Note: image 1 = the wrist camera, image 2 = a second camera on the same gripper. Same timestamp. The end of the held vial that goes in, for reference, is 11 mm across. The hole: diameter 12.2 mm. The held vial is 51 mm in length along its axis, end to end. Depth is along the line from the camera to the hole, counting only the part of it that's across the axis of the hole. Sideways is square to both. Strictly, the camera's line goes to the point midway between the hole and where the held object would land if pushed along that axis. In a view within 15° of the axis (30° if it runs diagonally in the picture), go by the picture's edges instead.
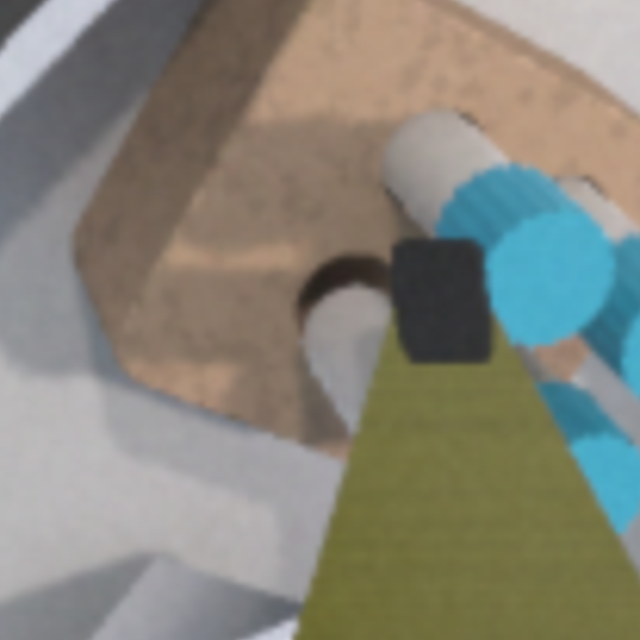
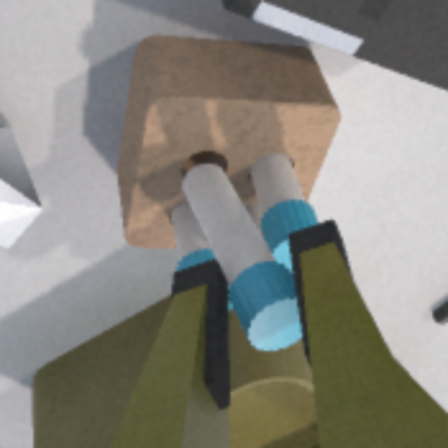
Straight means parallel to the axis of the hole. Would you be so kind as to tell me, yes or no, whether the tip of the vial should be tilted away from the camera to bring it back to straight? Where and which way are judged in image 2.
No

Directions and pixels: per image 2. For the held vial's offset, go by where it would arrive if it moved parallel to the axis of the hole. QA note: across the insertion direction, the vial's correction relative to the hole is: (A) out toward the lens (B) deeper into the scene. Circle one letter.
B

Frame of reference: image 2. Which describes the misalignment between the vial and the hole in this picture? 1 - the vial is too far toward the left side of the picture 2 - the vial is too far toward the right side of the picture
1

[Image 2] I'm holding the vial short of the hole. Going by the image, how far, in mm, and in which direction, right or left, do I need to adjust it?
1.1 mm, right

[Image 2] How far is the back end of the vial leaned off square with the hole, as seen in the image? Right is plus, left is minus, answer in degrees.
9°
